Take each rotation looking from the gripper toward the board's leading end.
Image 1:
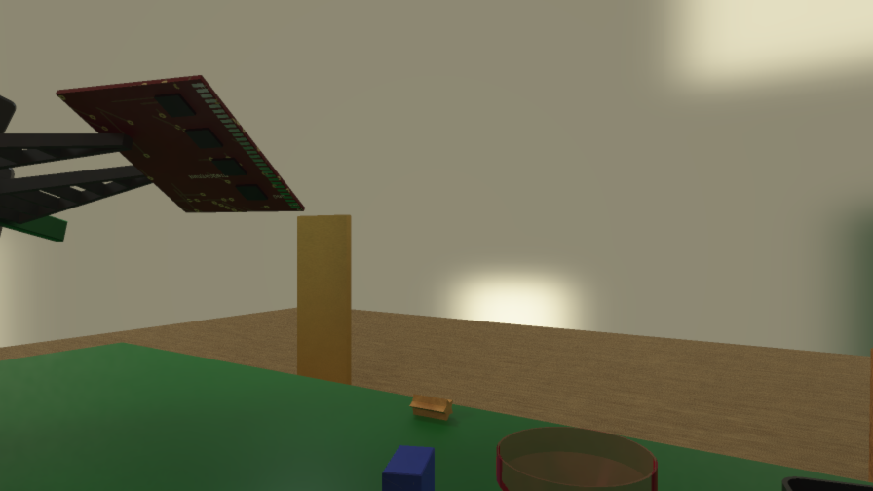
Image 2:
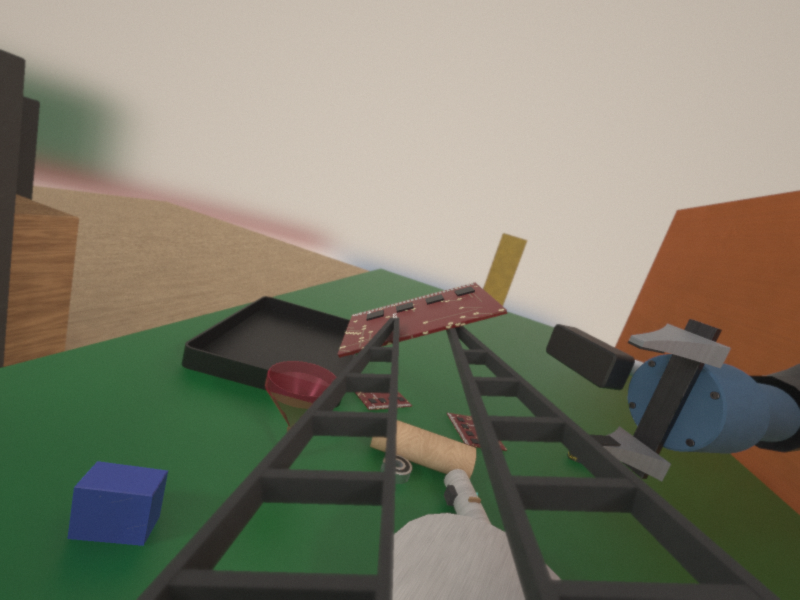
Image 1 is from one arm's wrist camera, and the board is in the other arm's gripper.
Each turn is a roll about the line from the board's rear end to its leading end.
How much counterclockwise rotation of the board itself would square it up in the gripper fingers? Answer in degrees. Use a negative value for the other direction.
-16.7
